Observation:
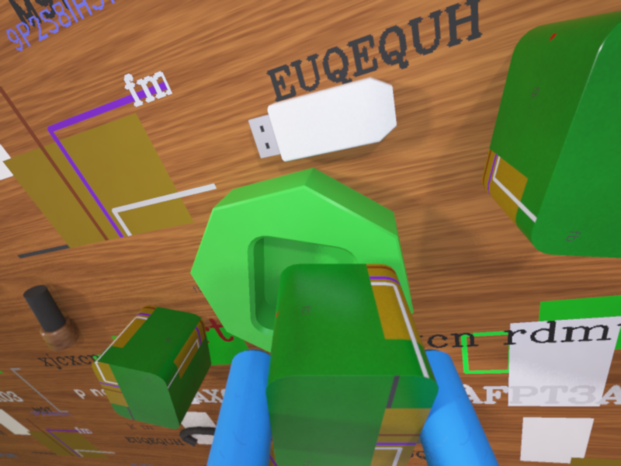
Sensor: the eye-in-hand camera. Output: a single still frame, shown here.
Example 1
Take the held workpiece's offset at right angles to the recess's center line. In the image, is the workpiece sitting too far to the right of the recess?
Yes
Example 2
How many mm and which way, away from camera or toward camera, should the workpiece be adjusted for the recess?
5 mm away from the camera.
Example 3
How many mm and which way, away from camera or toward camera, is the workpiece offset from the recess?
5 mm toward the camera.
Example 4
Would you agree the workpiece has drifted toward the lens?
Yes
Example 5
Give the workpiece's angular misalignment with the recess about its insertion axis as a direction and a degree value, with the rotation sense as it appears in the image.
anticlockwise 4 deg
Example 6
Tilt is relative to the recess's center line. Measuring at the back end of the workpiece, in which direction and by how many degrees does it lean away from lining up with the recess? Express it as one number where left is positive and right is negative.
-10°
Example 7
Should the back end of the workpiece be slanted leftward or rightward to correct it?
It should be slanted leftward.
